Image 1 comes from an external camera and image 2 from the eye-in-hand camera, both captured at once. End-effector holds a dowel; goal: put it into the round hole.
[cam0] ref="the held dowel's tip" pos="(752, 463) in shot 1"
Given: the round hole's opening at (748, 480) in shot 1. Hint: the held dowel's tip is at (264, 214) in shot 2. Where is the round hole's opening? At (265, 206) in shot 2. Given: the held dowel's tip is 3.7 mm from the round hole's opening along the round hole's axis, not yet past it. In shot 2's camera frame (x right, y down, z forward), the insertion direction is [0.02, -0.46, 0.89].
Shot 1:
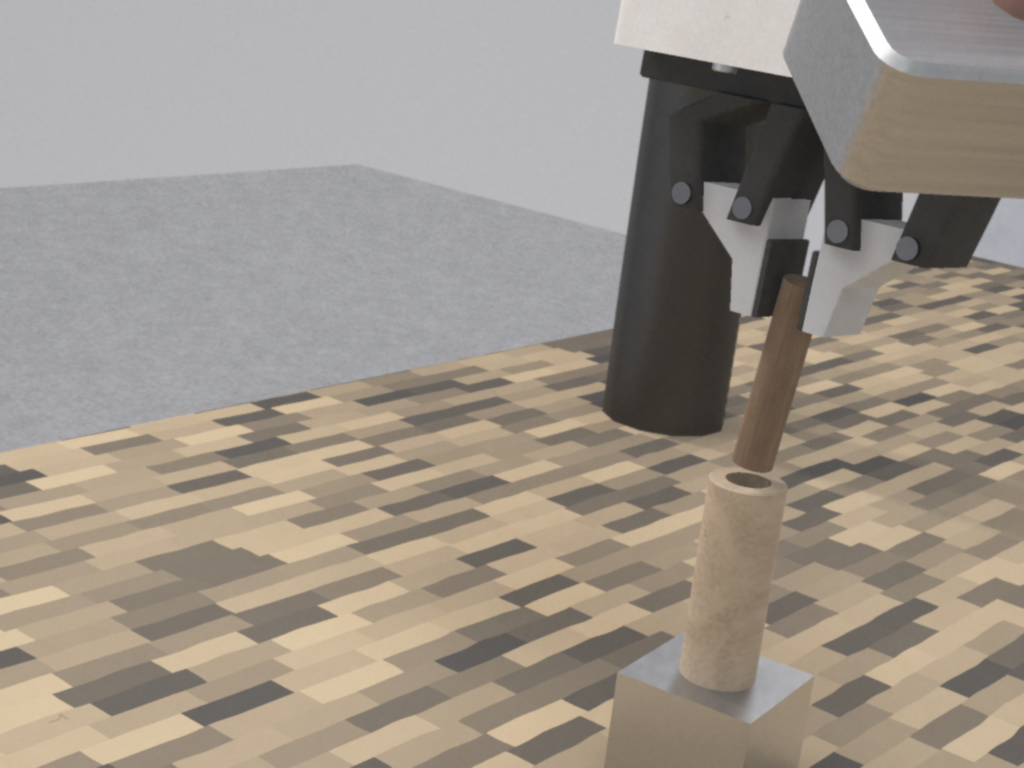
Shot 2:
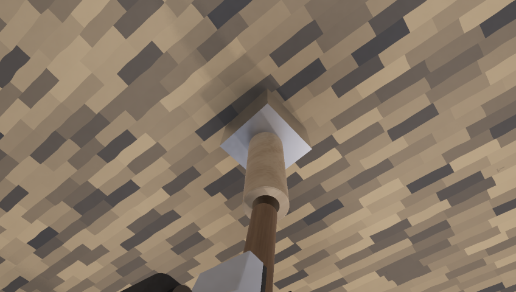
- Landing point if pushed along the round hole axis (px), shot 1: (749, 479)
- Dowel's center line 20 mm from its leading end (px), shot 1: (777, 377)
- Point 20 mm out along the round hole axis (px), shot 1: (762, 390)
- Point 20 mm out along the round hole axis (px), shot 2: (265, 249)
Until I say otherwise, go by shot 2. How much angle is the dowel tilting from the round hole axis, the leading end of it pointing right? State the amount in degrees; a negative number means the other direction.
4
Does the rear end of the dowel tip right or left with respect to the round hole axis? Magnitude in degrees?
4 degrees left
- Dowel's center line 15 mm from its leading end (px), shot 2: (260, 242)
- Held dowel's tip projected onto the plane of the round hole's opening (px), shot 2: (264, 207)
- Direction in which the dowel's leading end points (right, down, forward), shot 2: [0.10, -0.35, 0.93]
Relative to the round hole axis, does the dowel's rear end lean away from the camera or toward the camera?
Toward
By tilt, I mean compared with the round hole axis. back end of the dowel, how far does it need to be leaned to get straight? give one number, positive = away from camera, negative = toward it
+7°
